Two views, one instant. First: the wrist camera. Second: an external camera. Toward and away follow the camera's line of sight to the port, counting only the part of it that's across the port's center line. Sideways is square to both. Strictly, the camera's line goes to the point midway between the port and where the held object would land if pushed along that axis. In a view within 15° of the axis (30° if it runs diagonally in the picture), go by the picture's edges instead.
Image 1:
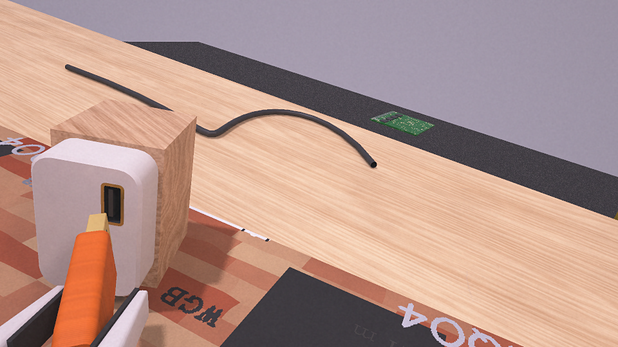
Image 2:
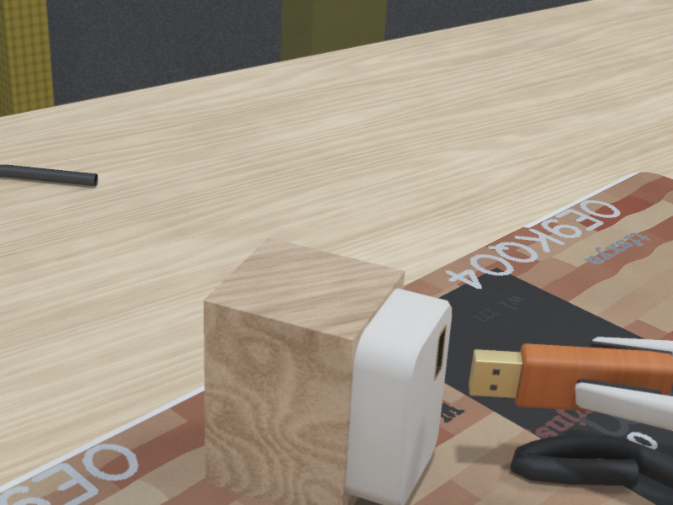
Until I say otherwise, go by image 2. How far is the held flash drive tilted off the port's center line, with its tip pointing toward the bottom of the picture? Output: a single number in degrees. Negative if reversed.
11.5
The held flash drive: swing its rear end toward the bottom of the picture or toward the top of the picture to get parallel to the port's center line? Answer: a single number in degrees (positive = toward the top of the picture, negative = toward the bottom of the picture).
-11.5
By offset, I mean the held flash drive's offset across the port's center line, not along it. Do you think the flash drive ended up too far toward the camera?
No
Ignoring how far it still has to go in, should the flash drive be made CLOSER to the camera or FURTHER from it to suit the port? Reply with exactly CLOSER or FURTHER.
CLOSER
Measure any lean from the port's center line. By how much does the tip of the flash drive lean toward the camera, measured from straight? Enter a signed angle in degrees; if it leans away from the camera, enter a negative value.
17.4°
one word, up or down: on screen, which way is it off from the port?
down
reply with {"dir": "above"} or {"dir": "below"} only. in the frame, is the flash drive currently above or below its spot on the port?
{"dir": "below"}
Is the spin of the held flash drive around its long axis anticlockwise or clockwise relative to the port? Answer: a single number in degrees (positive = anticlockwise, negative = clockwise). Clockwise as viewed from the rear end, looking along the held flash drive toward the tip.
7.7
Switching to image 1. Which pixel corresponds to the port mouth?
[112, 204]
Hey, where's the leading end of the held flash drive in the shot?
[101, 230]
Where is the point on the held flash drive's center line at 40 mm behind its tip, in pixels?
[84, 337]
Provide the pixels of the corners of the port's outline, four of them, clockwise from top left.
[104, 185], [120, 188], [120, 223], [104, 220]
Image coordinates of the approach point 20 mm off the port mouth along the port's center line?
[77, 241]
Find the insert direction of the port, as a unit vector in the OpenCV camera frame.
[0.02, -0.40, 0.91]
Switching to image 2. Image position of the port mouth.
[440, 352]
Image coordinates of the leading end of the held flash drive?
[471, 372]
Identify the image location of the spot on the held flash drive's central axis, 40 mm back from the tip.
[628, 381]
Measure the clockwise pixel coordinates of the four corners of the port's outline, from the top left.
[445, 327], [441, 367], [435, 377], [439, 336]
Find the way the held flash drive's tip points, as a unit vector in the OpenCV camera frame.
[-1.00, -0.06, 0.00]
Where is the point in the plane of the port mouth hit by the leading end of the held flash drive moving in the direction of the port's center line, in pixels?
[439, 363]
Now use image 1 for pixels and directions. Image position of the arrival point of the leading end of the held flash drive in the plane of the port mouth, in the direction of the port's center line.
[114, 216]
